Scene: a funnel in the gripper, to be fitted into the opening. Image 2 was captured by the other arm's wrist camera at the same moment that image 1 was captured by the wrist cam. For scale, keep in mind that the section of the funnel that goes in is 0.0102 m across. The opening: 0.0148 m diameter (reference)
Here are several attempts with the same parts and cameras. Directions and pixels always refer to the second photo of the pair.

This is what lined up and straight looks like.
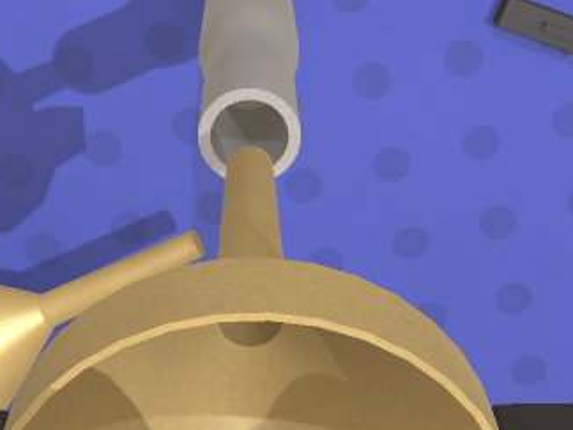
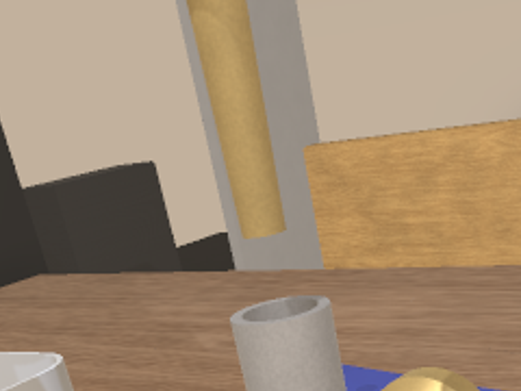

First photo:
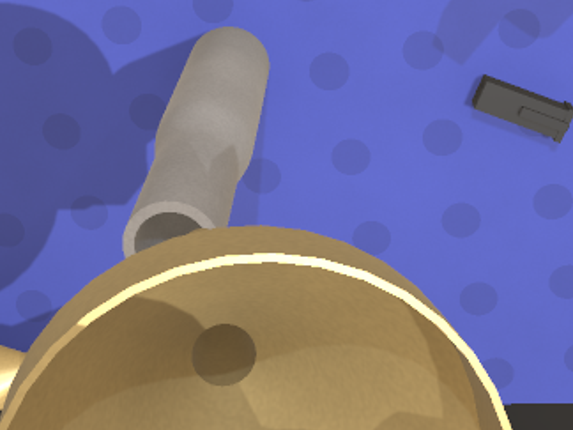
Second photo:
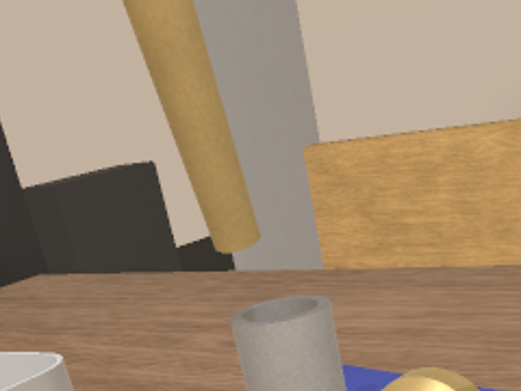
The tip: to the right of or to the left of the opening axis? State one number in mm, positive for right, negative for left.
-4.9
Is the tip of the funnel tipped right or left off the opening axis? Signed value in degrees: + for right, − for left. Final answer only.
5
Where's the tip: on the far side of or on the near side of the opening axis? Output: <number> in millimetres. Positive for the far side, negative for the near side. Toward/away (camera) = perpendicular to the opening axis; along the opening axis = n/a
-9.8
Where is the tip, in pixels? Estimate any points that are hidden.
x=237, y=241
